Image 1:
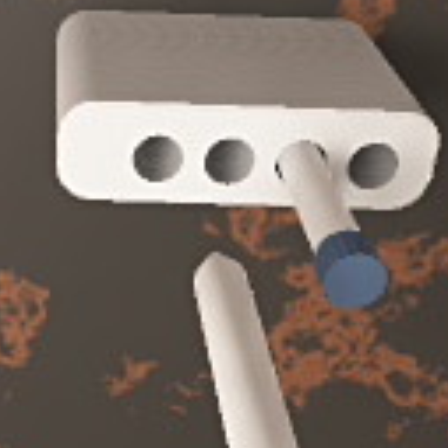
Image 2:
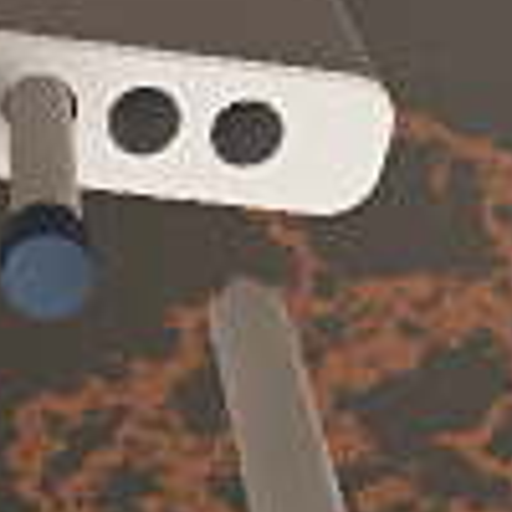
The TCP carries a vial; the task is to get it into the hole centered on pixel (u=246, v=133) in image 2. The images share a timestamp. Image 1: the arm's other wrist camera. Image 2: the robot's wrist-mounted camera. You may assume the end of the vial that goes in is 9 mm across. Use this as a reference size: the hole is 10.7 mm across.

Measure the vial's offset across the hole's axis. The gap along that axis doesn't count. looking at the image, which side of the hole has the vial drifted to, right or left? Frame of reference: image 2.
left
